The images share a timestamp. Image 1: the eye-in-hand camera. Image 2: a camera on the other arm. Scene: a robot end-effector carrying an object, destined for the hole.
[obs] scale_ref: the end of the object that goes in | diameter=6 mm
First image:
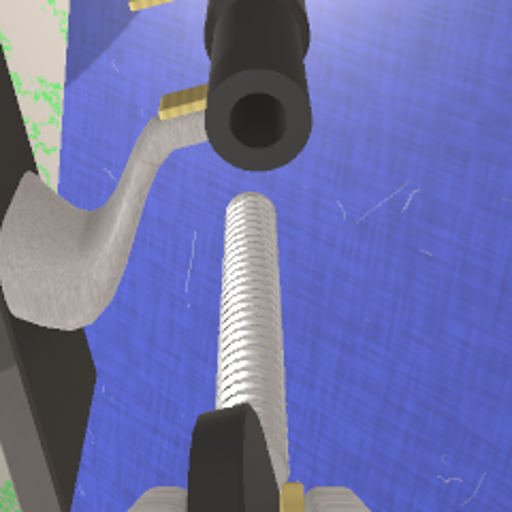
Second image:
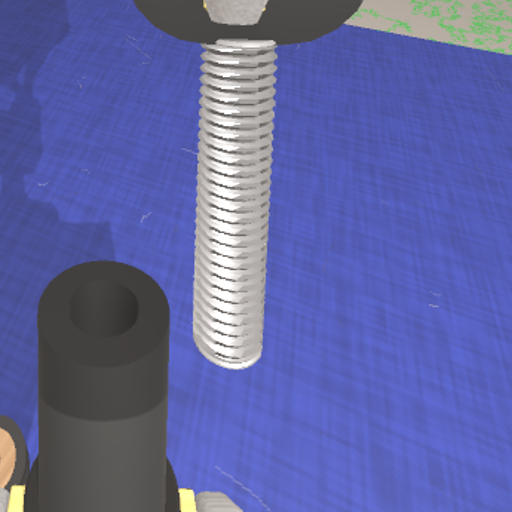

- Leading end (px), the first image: (250, 214)
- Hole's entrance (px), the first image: (258, 120)
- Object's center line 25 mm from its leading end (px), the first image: (250, 448)
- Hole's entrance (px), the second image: (103, 306)
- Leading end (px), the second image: (226, 339)
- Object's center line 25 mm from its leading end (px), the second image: (238, 57)
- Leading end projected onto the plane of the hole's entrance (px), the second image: (226, 341)
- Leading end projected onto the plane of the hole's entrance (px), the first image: (250, 213)
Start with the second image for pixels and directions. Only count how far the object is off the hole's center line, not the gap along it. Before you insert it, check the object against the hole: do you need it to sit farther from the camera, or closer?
Farther
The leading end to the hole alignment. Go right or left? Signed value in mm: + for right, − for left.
-11
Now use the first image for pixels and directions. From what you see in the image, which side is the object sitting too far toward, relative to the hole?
The left
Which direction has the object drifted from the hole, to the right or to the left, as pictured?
It has drifted to the left.
